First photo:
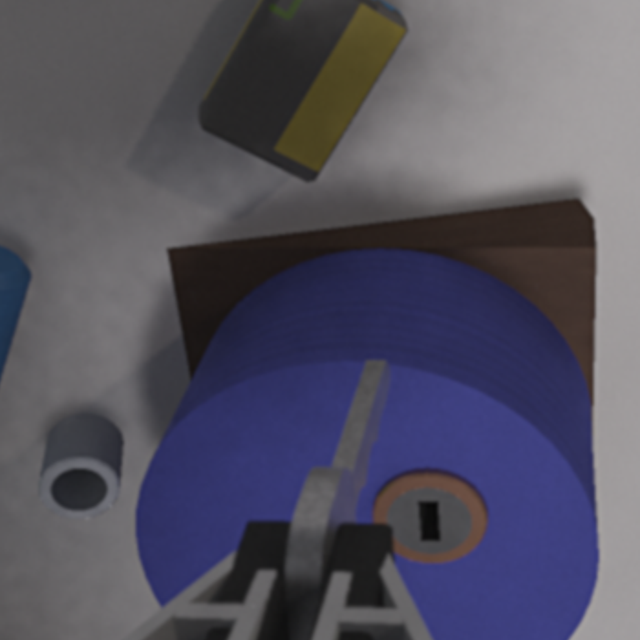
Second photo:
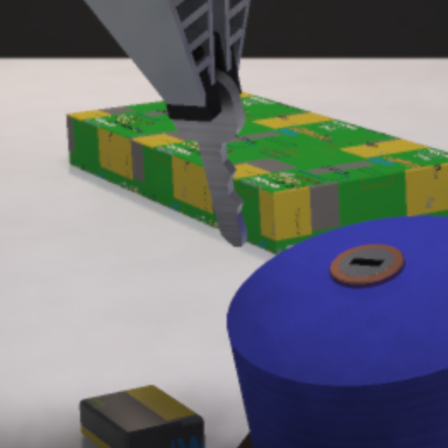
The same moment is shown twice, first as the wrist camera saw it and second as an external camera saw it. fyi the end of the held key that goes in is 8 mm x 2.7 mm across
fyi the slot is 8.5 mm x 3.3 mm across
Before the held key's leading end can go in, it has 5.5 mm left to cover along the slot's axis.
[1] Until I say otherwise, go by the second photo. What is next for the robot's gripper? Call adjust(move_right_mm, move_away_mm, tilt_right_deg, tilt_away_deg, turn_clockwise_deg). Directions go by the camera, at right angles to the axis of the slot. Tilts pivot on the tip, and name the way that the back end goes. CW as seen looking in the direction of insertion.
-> adjust(30.4, -12.4, 2, 1, -2)
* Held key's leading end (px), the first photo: [380, 372]
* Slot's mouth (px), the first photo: [429, 521]
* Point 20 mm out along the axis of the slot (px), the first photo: [416, 611]
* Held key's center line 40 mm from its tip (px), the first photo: [323, 561]
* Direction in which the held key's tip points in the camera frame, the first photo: [0.05, -0.46, 0.89]
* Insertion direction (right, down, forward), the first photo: [0.02, -0.47, 0.88]
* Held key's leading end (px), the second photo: [239, 244]
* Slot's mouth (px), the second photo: [366, 262]
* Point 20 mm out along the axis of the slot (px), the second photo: [354, 192]
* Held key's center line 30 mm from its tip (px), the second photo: [213, 140]
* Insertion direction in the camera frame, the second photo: [0.14, 0.89, 0.44]
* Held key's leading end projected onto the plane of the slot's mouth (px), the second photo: [243, 262]
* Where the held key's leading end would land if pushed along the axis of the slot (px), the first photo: [385, 352]
